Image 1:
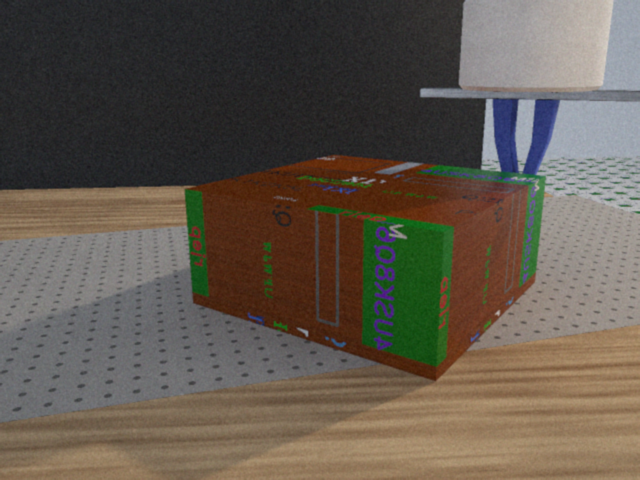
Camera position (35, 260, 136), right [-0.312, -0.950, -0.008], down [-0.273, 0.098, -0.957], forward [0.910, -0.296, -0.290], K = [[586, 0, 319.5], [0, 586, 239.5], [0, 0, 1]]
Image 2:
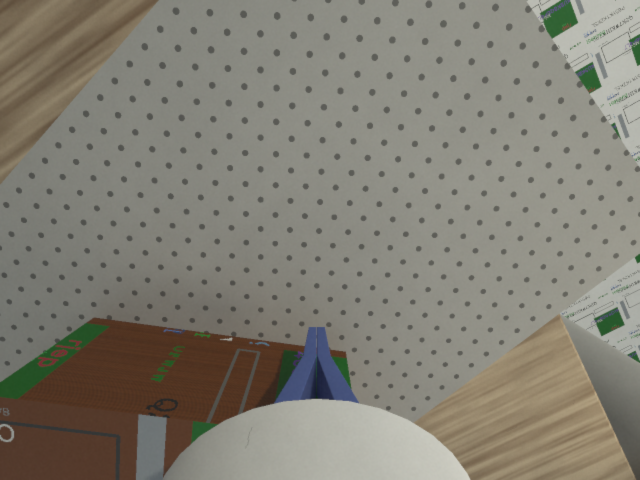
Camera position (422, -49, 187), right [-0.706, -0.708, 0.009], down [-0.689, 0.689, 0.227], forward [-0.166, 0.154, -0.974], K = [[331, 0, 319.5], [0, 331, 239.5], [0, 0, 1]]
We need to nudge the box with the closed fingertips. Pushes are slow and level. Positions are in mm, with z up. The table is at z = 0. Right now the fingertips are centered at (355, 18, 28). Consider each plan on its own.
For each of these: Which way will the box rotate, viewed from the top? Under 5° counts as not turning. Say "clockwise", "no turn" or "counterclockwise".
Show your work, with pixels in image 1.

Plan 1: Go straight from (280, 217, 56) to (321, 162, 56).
Center of mass: (371, 238)
Path: (239, 252) to (329, 219)
Looking along the push, its line passes 1 mm left of the center of mass.
That leaves almost no lever to turn it.
Answer: no turn

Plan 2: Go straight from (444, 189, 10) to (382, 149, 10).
Center of mass: (371, 238)
Path: (239, 243) to (318, 263)
The line of the push goes through the center of mass.
That leaves almost no lever to turn it.
Answer: no turn
